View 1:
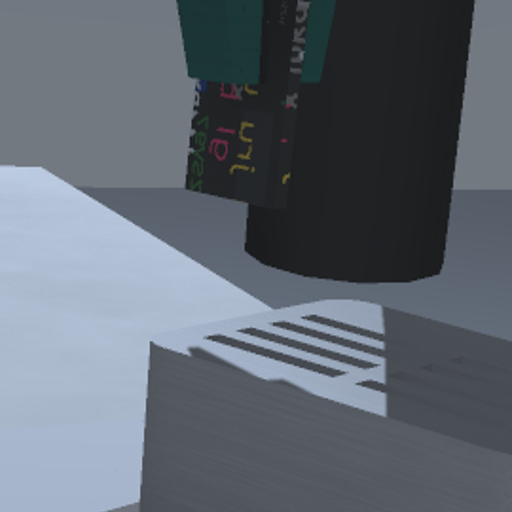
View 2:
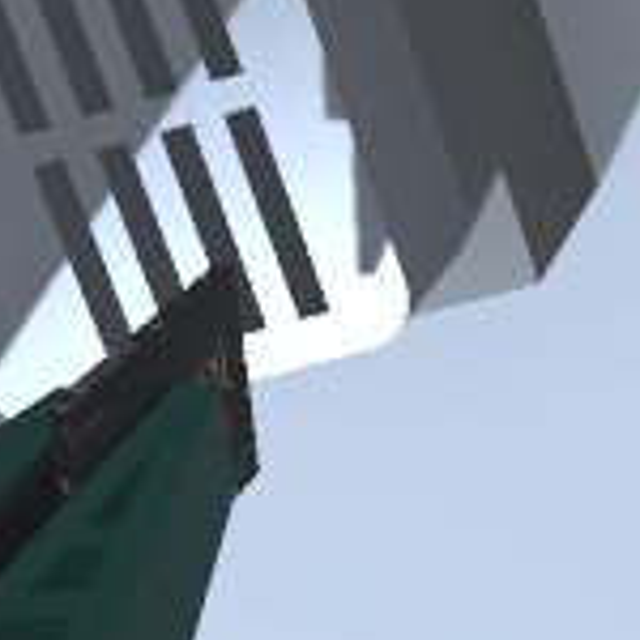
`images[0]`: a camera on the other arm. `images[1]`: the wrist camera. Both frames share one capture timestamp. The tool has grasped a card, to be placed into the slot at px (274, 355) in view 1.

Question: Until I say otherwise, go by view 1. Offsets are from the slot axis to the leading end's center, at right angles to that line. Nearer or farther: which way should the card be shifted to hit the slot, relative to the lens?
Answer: Nearer
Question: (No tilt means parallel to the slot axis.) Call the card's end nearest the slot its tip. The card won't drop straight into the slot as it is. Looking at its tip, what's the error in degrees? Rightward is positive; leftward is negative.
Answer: -2°
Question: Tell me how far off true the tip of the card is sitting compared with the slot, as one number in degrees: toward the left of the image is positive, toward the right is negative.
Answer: 2°
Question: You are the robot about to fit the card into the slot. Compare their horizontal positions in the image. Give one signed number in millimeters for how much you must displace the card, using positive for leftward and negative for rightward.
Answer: -8.1 mm
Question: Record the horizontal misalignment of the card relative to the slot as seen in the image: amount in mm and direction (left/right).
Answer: 8.1 mm left
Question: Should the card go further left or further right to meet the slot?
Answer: right
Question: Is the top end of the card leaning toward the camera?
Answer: No
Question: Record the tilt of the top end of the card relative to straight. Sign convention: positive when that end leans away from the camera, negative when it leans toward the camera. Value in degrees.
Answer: 7°
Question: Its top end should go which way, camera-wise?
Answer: Toward the camera.
